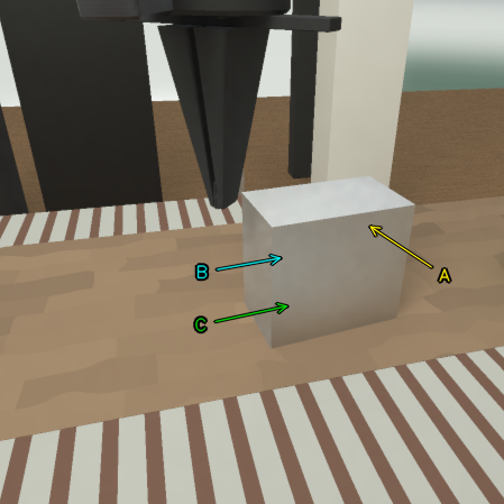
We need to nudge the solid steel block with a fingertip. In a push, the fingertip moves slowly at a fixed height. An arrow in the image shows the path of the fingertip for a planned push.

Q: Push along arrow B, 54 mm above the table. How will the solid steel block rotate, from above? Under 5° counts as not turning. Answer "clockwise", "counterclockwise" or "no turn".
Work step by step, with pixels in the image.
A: The push goes from (217, 269) to (280, 258).
In the image, it goes mostly right.
The center of mass is at (322, 257). Projected to the push's height, it's at (323, 250).
The push's line passes through the center of mass.
Pushing right, through the center of mass, slides it with almost no turn.
Answer: no turn
